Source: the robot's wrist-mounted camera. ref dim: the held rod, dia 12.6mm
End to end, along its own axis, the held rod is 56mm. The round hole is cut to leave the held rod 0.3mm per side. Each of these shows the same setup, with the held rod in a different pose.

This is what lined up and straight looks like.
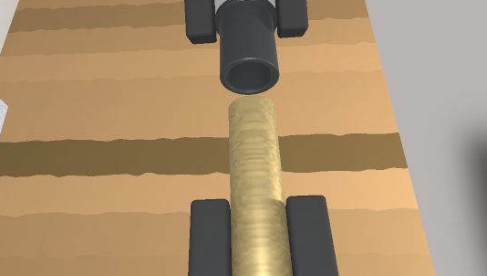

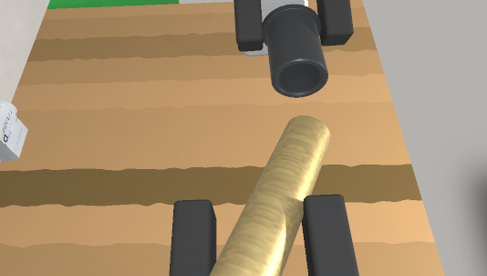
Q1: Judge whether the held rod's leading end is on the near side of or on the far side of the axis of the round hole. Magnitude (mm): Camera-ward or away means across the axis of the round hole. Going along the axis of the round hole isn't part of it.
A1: far side, 3 mm

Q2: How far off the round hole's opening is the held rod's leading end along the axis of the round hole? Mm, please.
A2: 18 mm

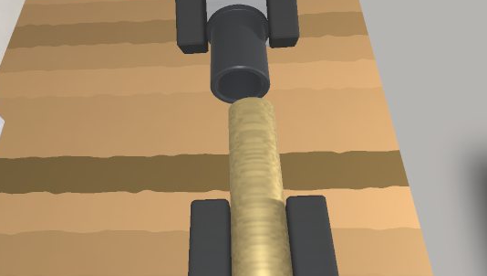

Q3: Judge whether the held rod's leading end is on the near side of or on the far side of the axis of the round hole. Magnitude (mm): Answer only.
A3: far side, 1 mm

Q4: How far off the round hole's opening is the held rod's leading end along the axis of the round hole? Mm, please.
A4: 8 mm

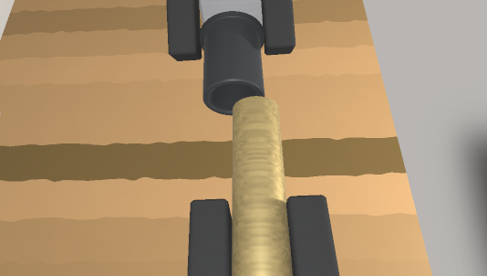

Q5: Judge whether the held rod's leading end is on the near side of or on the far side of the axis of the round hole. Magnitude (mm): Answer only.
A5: far side, 1 mm

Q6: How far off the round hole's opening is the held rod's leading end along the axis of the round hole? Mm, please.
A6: 3 mm

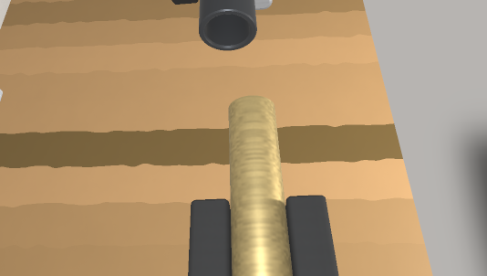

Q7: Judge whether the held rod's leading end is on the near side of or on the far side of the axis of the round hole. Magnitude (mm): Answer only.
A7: far side, 7 mm

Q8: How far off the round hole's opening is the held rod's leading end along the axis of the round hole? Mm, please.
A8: 23 mm
